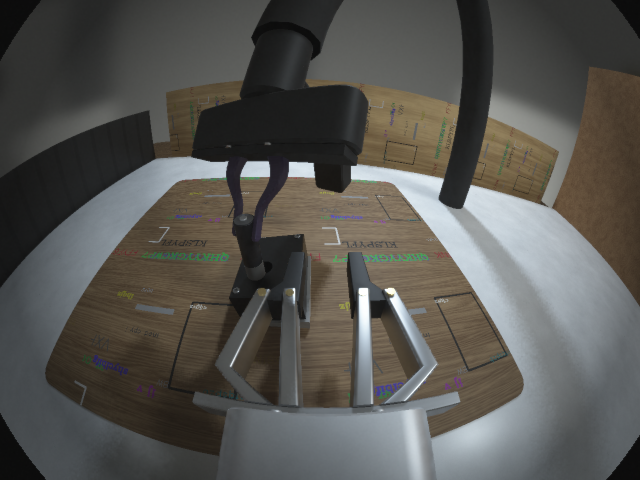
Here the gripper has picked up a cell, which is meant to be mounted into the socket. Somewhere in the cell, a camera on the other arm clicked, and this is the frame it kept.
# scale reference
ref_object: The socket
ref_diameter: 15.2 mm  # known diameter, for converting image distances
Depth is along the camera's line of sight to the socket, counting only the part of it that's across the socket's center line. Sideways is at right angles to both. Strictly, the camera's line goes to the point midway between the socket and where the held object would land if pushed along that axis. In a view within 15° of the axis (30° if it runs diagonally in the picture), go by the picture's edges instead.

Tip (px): [256, 273]
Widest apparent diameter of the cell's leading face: 18 px
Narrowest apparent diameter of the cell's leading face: 13 px
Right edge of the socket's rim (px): [272, 264]
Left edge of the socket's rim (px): [254, 270]
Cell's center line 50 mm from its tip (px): [243, 219]
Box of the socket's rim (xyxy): [254, 261, 272, 274]
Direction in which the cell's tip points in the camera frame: [-0.03, 0.79, 0.61]
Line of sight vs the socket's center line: 50°
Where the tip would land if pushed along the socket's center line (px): [256, 275]
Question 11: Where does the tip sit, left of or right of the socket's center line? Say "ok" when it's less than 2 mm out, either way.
Left
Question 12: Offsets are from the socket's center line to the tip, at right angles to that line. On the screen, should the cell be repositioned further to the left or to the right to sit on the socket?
It should be repositioned further to the right.
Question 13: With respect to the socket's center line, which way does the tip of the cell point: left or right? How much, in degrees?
Left, 5°
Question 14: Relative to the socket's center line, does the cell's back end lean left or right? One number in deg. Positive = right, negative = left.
5
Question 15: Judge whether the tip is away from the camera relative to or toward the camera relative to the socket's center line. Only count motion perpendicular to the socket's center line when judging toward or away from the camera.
Toward
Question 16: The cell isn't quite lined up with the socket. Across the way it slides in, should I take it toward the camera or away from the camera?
away
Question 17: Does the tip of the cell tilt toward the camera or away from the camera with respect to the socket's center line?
Away
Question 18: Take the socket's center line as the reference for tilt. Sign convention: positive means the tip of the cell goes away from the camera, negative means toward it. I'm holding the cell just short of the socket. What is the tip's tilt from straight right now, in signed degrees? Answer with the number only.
5
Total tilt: 7°
